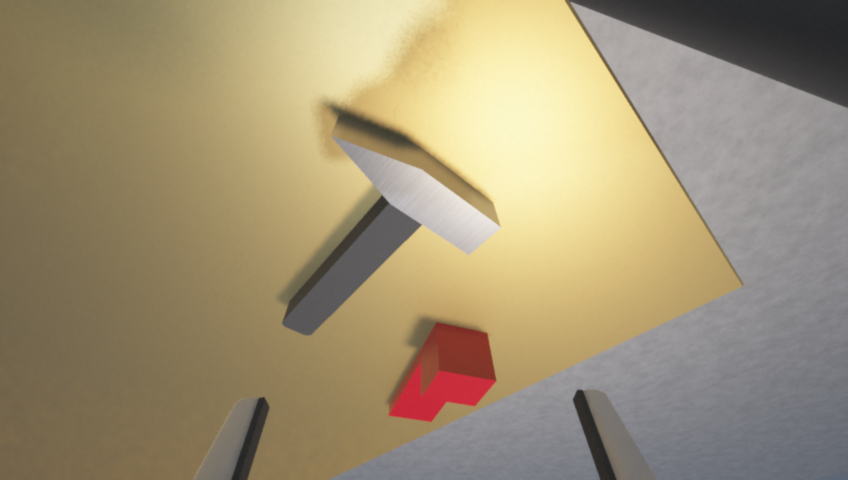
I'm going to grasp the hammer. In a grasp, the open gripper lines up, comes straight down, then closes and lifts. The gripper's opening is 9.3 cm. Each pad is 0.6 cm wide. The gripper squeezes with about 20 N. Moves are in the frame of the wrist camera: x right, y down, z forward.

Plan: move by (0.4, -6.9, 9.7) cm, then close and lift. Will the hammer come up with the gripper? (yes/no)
no

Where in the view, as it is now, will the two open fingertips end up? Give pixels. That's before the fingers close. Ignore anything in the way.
(346, 204) and (512, 201)

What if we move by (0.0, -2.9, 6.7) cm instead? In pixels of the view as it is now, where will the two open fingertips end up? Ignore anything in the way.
(326, 282) and (518, 278)

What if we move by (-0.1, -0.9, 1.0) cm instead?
(275, 361) and (557, 354)
